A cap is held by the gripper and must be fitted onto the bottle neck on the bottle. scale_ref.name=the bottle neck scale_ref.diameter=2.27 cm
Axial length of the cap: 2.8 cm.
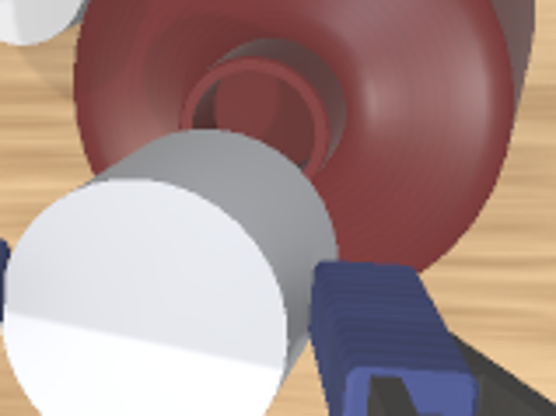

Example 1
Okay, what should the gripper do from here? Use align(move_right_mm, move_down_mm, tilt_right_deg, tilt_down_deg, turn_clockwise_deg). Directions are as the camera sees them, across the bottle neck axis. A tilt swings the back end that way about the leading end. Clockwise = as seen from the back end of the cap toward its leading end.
align(-6.9, -0.5, 1, 4, 0)
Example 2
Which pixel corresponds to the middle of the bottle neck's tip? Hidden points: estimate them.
[252, 132]
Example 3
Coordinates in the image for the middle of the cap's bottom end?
[211, 253]
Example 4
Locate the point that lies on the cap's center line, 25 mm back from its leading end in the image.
[147, 317]
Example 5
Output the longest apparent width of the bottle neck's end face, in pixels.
148 px
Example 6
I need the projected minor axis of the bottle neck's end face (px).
139 px
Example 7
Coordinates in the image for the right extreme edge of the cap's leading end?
[337, 267]
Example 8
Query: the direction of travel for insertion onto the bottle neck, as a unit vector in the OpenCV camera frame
[0.31, -0.25, 0.92]
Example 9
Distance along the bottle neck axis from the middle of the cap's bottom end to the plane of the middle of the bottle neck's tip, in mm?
53.9 mm
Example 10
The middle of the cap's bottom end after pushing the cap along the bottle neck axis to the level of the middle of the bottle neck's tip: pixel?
[299, 139]
